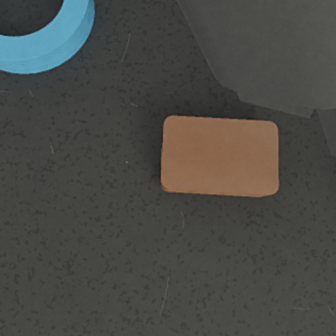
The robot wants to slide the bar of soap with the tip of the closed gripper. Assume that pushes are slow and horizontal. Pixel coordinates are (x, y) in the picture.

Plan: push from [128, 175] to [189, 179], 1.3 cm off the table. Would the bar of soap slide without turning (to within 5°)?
No.
